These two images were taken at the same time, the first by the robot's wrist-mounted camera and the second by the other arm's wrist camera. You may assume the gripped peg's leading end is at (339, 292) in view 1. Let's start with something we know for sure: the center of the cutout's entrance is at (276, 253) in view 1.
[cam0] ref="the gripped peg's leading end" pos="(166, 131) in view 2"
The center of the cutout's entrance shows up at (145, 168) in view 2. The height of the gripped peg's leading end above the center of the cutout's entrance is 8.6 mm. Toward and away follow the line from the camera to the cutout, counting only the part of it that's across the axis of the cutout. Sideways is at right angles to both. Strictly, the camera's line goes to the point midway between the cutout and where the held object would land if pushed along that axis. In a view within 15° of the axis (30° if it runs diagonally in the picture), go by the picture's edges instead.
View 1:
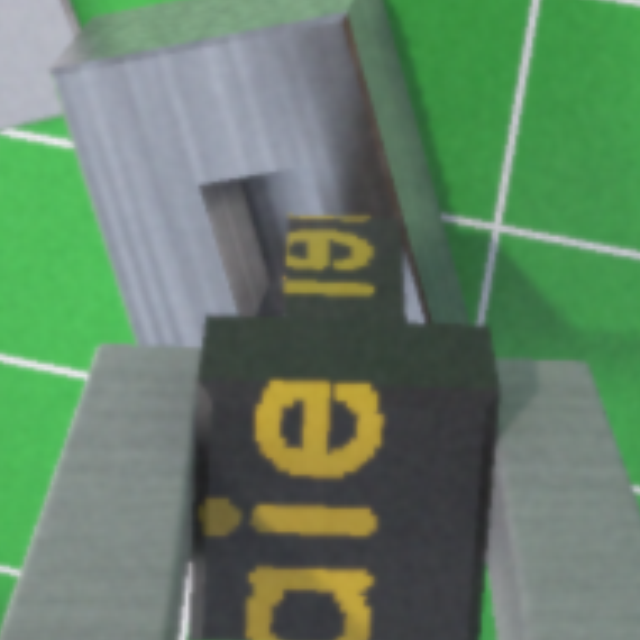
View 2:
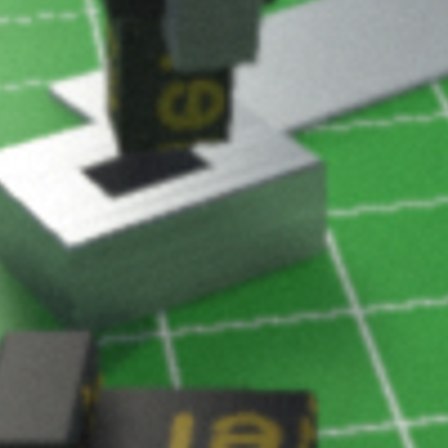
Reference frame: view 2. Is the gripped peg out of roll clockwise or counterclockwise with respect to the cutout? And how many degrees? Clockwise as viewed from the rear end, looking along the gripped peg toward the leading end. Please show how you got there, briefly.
Across its leading end, its midline runs from (117, 136) to (215, 126)
Matched to the cutout, that would run from (122, 145) to (210, 117)
So it's rolled about 18° clockwise
So: clockwise, 18 deg
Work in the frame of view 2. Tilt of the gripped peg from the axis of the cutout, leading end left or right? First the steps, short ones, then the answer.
Leading end at (166, 131)
10 mm back along its center line: (169, 64)
If it were straight, that would be at (162, 57)
The difference has a component of 6.7 px right
At about 8.36 px/mm, that's 6.7 / 8.36 = 0.8 mm
Its rear end leans asin(0.8 / 10) = 5° that way, so its leading end points left
So: left
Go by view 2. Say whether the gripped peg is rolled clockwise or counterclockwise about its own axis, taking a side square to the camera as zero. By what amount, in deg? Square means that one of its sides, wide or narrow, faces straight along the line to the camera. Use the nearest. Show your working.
Across its leading end, its midline runs from (117, 136) to (215, 126)
Square to the camera, that would run from (116, 129) to (217, 133)
So it's rolled about 13° counterclockwise
So: counterclockwise, 13 deg
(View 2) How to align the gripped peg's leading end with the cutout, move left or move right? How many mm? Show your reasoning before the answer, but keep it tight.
Leading end at (166, 131), cutout at (145, 168)
Gap along the axis ≈ 8.6 mm
Pushed straight in, it lands at (170, 191)
Its miss has a component of 24.1 px right
Scale that way ≈ 7.95 px/mm
Offset = 24.1 / 7.95 = 3.0 mm
So: left, 3.0 mm
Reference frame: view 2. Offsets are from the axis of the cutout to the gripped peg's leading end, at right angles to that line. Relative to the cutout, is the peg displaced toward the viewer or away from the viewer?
Toward the viewer
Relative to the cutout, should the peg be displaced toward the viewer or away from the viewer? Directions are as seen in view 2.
Away from the viewer
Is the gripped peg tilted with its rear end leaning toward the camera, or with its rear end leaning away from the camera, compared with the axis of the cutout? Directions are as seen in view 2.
toward
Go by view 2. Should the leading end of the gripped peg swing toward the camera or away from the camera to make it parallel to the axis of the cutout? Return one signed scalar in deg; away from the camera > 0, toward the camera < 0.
-10
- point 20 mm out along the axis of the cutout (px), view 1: (222, 374)
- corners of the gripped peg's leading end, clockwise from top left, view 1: (297, 219), (388, 223), (379, 362), (290, 359)
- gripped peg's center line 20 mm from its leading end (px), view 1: (340, 417)
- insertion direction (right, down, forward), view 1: [0.15, -0.29, 0.94]
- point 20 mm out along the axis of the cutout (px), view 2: (135, 25)
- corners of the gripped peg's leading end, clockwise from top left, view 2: (111, 118), (209, 108), (222, 144), (123, 154)
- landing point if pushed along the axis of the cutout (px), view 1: (357, 243)
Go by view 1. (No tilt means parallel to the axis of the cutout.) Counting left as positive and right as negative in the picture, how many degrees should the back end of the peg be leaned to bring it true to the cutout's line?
9°
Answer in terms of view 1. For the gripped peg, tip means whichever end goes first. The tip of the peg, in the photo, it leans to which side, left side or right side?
left
